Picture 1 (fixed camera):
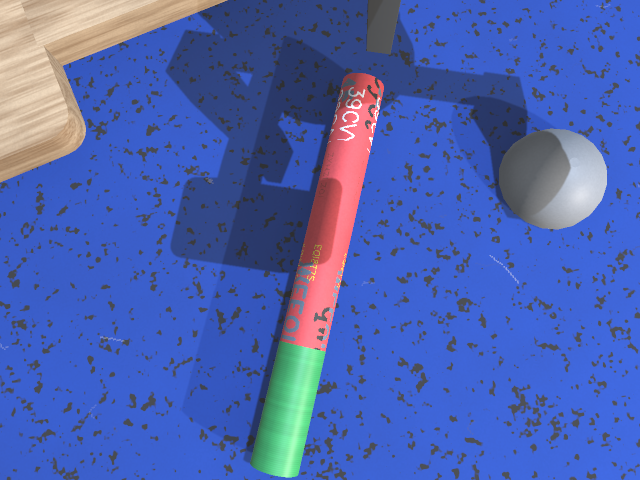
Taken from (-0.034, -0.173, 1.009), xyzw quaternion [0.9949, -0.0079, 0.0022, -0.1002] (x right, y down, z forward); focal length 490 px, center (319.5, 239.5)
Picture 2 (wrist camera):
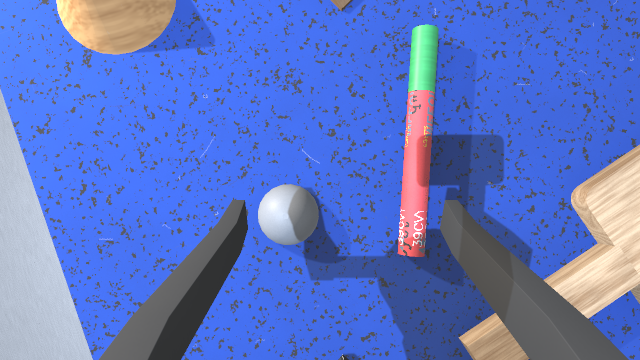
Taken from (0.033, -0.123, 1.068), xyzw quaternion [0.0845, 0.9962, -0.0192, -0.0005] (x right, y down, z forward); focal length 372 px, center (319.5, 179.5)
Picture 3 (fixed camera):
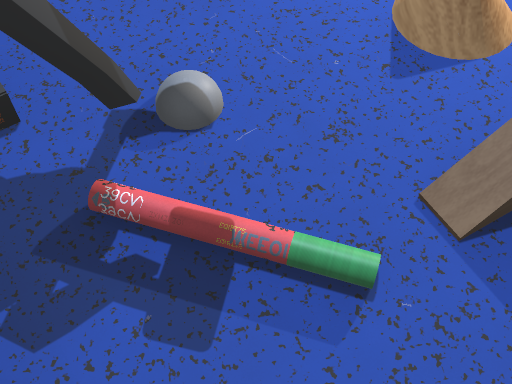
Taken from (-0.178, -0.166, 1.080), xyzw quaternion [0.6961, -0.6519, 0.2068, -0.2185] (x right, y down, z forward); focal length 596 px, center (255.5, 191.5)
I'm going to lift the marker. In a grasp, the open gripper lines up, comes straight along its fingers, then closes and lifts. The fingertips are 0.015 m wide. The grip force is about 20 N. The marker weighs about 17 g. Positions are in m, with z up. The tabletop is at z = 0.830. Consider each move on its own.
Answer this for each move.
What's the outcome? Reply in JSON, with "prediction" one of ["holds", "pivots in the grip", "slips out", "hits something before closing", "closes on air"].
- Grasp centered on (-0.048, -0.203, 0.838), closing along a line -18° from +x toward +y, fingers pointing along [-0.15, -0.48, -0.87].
{"prediction": "holds"}
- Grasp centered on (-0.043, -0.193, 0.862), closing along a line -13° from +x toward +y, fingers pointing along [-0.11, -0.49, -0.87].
{"prediction": "closes on air"}
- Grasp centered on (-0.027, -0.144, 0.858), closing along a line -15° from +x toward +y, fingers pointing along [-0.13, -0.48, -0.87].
{"prediction": "closes on air"}
